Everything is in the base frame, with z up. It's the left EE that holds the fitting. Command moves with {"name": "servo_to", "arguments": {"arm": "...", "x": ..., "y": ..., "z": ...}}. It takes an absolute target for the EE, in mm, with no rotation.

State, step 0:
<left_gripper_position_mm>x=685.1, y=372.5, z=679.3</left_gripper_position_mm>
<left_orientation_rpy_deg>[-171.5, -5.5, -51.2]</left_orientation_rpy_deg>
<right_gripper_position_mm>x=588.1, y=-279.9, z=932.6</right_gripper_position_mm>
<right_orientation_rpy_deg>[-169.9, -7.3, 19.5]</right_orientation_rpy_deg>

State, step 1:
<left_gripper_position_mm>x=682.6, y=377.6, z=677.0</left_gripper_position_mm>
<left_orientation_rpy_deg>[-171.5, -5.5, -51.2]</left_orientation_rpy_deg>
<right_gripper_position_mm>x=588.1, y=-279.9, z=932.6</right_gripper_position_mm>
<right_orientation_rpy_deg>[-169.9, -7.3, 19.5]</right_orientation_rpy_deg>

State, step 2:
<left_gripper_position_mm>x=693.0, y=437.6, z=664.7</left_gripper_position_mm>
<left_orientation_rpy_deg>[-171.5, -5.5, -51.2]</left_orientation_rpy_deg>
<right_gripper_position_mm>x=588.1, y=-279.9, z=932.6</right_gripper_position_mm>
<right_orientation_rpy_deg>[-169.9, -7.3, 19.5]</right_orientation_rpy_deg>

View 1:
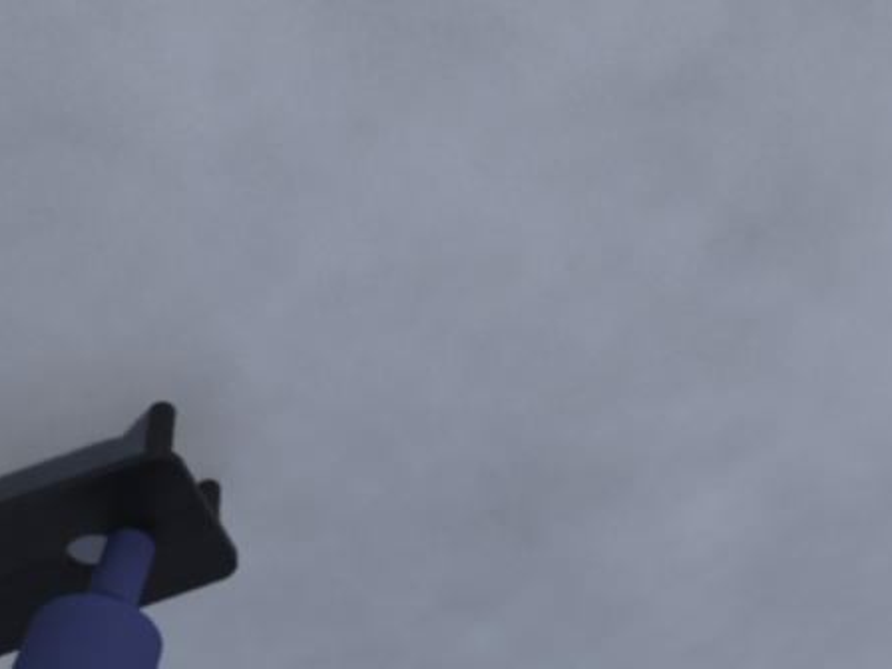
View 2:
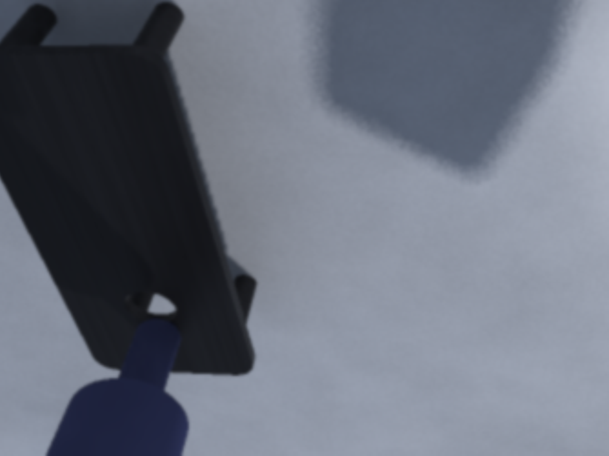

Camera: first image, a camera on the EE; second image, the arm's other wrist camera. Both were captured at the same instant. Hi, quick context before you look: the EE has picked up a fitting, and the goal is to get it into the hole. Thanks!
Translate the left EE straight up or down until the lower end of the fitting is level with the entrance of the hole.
{"name": "servo_to", "arguments": {"arm": "left", "x": 693.0, "y": 437.6, "z": 663.9}}

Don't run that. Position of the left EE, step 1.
x=682.6, y=377.6, z=677.0

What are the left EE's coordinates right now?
x=693.0, y=437.6, z=664.7
